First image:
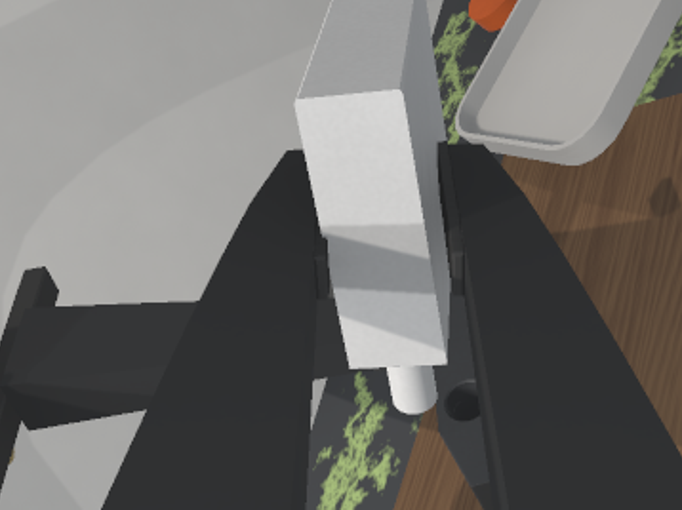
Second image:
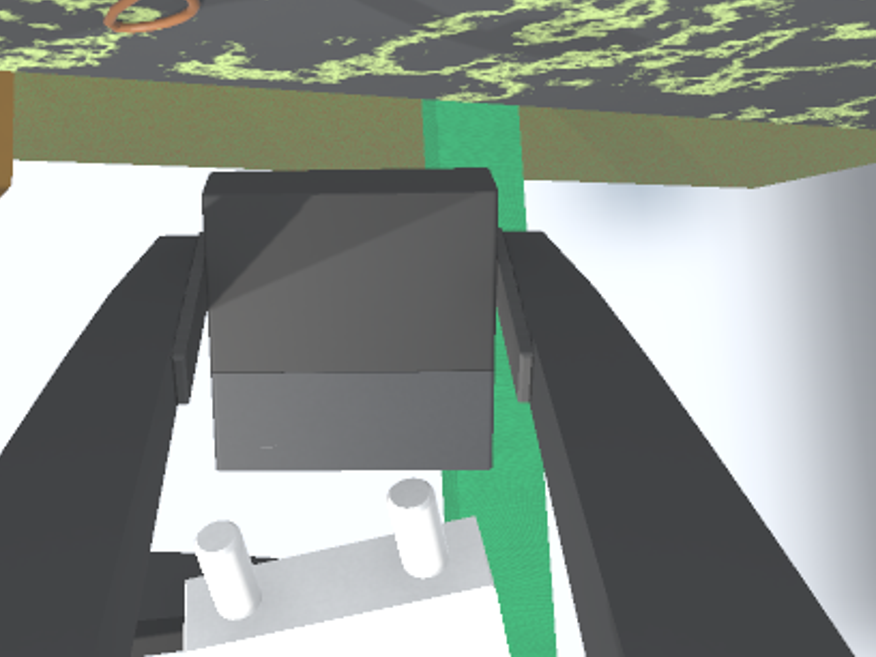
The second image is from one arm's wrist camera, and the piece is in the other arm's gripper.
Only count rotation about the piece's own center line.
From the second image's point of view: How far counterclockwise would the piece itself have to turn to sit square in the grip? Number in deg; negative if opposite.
-6.0
